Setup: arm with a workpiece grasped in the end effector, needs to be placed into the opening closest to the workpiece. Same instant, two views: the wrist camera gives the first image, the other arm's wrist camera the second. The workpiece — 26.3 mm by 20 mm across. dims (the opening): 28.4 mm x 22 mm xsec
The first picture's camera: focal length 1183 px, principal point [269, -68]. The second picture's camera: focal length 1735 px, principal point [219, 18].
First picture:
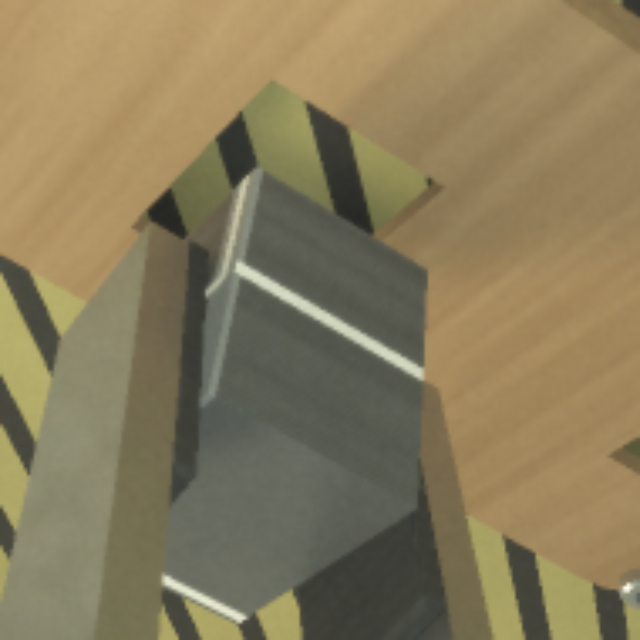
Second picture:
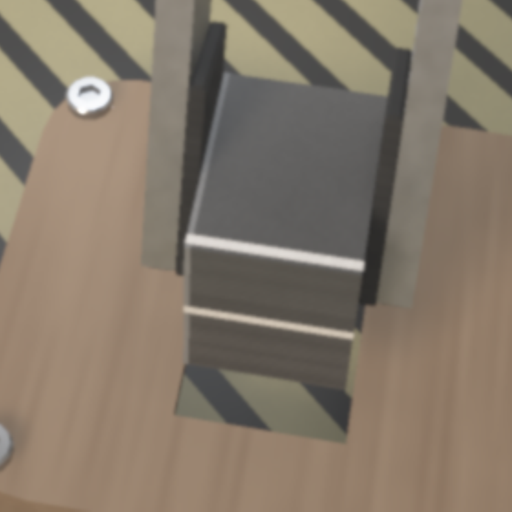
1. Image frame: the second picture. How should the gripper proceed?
It's lined up and straight, so guide it straight in.
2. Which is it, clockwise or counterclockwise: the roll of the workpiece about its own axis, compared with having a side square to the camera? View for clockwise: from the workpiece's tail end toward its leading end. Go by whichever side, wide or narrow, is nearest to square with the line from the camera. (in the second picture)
clockwise
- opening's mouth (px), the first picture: [281, 208]
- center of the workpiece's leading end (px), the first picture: [266, 288]
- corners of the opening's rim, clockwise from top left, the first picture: [271, 78], [445, 187], [290, 319], [130, 227]
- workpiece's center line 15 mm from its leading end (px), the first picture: [242, 419]
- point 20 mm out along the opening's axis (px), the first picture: [252, 364]
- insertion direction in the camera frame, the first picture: [0.14, -0.54, 0.83]
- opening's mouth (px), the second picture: [276, 334]
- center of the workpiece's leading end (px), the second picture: [280, 287]
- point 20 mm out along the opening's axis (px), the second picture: [283, 245]
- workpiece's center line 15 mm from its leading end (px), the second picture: [286, 216]
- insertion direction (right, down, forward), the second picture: [-0.02, 0.68, 0.73]
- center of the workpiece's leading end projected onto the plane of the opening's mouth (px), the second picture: [276, 334]
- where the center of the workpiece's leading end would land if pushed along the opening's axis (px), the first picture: [281, 208]
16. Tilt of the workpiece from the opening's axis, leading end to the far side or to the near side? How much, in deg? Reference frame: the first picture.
0°
